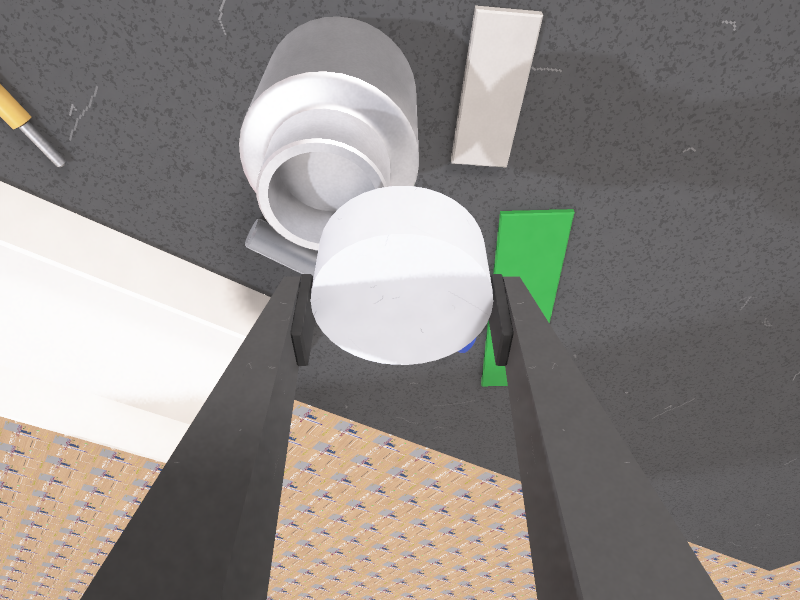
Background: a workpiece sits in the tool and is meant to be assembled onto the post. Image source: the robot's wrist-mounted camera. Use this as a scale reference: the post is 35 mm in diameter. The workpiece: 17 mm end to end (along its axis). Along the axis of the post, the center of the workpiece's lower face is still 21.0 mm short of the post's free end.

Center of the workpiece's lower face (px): [401, 256]
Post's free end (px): [323, 201]
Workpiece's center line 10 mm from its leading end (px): [401, 284]
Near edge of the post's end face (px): [324, 143]
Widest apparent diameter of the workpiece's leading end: 165 px
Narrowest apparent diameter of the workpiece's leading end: 129 px
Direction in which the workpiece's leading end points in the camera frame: [0.00, -0.70, 0.71]
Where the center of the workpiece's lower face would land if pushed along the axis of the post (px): [401, 206]
